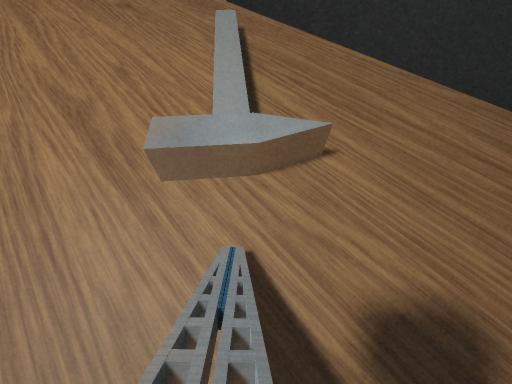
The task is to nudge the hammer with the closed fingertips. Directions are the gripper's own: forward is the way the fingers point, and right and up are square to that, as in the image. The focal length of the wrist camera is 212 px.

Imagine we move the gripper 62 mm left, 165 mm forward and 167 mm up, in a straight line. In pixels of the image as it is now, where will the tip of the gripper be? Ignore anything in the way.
[189, 32]

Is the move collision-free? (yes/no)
no

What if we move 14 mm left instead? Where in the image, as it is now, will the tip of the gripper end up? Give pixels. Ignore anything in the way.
[206, 254]
